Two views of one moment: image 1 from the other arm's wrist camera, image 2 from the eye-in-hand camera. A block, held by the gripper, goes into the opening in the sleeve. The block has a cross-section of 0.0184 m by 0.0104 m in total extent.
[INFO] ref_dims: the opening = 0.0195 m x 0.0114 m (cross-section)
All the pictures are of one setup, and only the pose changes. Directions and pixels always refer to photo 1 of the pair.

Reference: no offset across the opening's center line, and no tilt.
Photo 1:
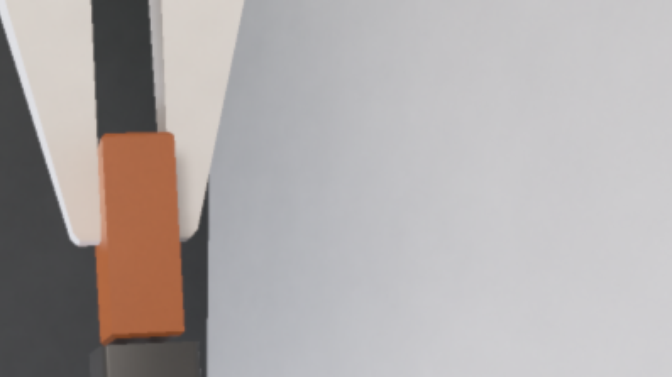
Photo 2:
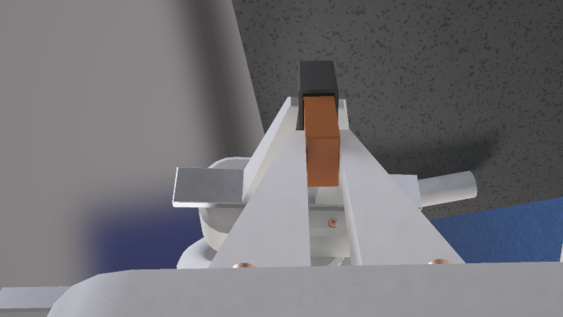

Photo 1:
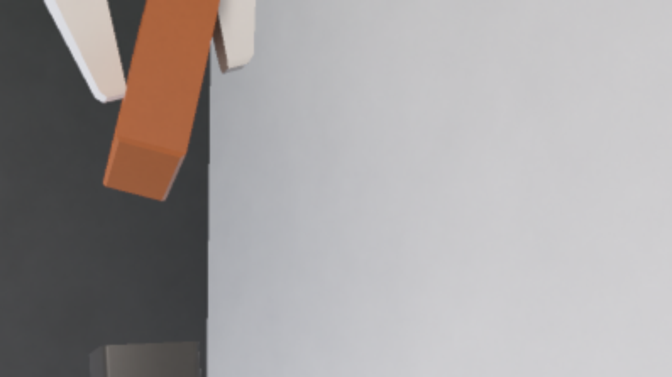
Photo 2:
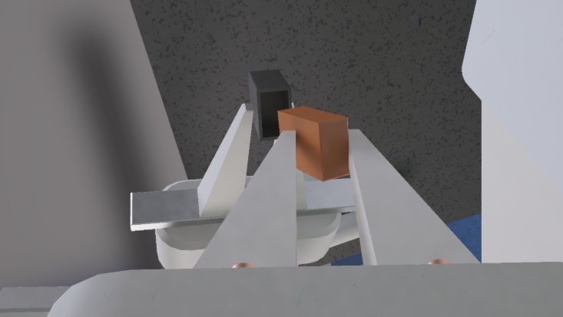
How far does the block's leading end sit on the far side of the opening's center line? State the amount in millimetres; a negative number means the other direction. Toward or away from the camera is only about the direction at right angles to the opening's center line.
+2
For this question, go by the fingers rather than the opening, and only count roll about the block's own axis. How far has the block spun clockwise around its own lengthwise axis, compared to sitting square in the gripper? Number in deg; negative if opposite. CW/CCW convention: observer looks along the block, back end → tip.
-4
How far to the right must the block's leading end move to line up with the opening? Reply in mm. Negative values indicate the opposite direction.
-1
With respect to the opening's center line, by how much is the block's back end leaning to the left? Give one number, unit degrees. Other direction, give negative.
-15
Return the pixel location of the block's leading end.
(141, 172)
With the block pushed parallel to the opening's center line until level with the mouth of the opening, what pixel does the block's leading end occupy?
(150, 348)
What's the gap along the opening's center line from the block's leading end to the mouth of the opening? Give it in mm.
27 mm

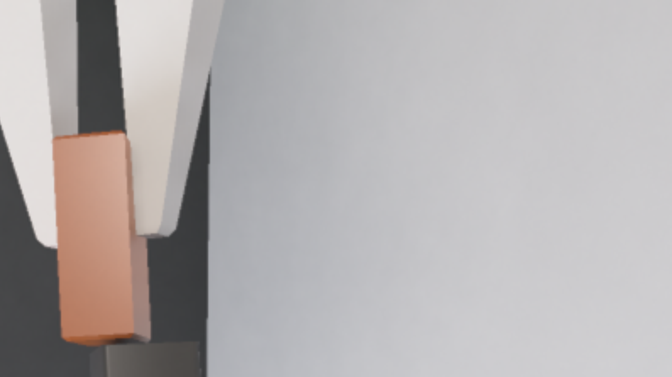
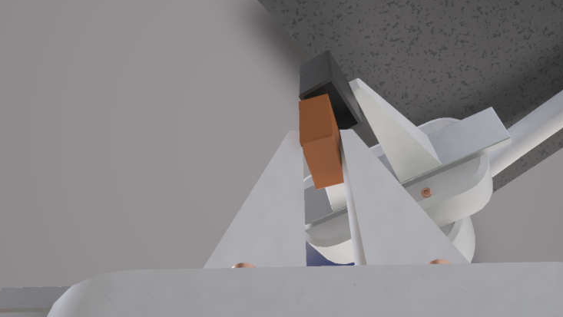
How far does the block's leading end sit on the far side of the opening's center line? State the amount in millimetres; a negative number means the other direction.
-1
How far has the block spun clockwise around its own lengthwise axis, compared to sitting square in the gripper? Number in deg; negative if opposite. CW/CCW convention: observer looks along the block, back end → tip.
-16
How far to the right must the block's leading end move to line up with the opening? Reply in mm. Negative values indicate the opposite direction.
+5
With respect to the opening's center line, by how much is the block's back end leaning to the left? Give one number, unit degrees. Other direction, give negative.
0
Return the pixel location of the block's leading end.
(108, 342)
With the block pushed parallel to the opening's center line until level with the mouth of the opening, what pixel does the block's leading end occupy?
(109, 349)
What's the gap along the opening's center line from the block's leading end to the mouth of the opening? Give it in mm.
1 mm

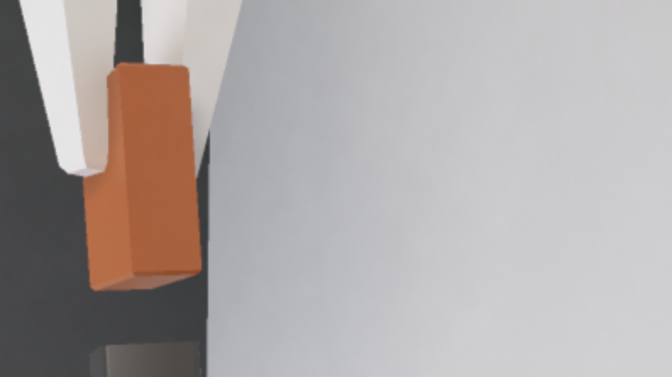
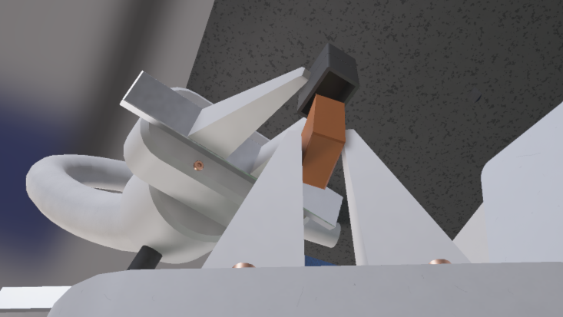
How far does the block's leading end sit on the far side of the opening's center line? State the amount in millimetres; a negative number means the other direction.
-5
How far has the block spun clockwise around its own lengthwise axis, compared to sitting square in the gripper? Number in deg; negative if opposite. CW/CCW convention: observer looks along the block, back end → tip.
+19
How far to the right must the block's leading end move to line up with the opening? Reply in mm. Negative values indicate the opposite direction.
-1
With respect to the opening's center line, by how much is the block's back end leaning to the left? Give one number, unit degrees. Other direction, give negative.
+1
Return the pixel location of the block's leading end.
(143, 283)
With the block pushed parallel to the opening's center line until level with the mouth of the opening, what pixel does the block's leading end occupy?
(147, 346)
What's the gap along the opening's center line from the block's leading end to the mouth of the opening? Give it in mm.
9 mm

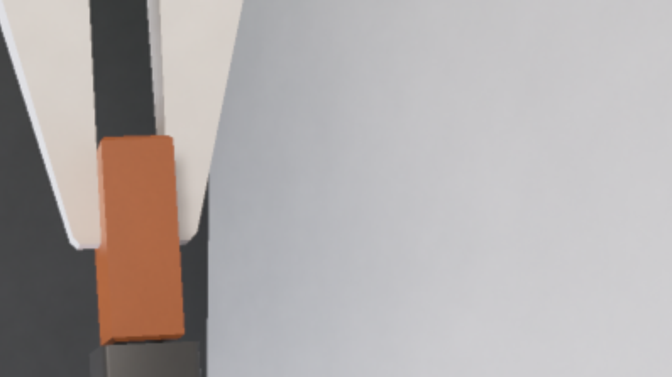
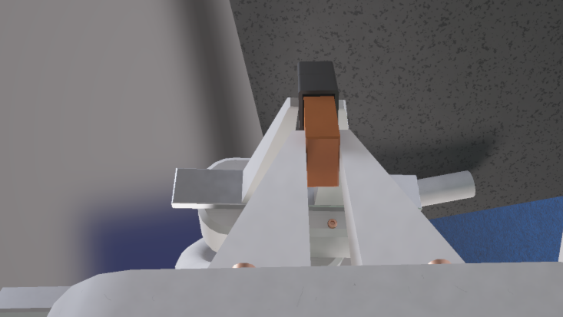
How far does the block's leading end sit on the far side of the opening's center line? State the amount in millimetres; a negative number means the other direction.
0
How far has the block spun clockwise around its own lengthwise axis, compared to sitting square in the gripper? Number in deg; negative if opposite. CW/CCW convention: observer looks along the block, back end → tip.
0
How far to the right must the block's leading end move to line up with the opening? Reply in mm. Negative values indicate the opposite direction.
0
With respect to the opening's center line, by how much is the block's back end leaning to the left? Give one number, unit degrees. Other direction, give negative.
0
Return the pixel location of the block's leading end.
(140, 344)
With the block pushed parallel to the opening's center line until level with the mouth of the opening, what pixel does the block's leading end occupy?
(140, 348)
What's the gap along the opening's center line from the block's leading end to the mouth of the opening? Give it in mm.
1 mm
